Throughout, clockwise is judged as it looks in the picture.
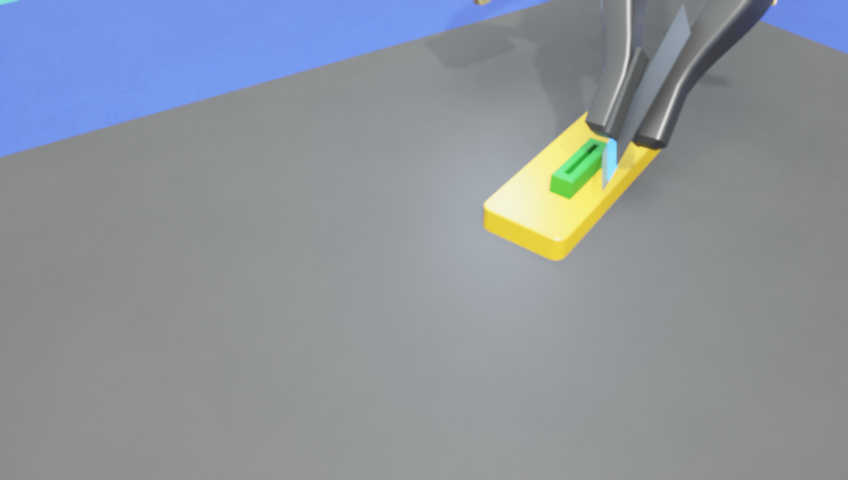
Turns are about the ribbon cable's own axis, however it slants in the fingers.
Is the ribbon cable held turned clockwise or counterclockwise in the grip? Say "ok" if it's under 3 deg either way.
Counterclockwise

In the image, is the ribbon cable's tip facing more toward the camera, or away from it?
Away

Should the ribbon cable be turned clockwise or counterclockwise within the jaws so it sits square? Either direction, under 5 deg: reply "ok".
Clockwise
